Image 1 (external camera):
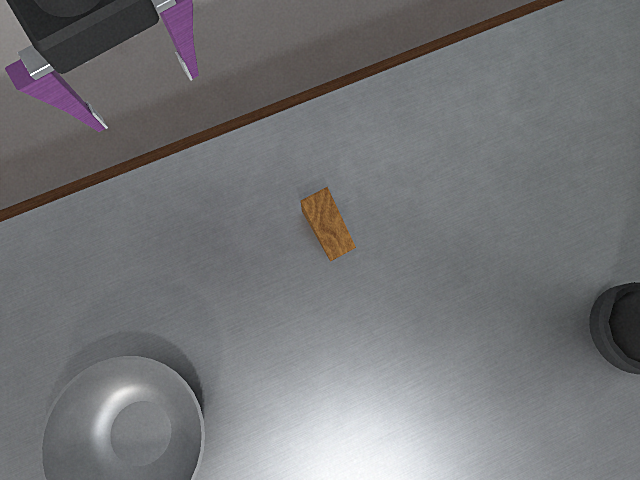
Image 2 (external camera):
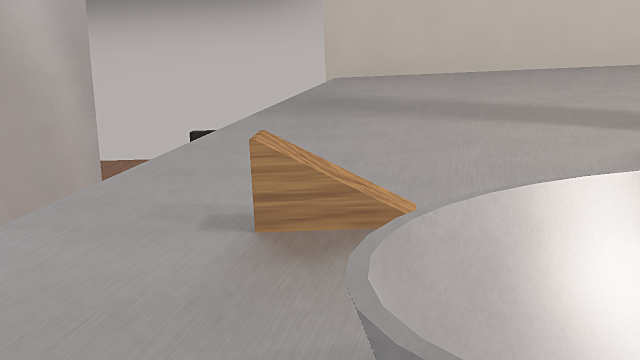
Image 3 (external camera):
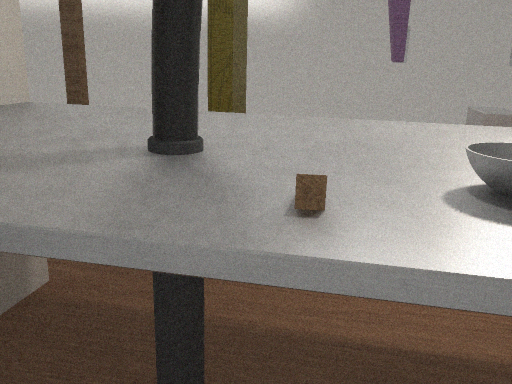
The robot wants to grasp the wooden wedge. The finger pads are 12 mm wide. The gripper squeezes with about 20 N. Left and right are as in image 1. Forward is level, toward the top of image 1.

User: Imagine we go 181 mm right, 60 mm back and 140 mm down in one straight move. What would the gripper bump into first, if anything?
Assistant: The wooden wedge
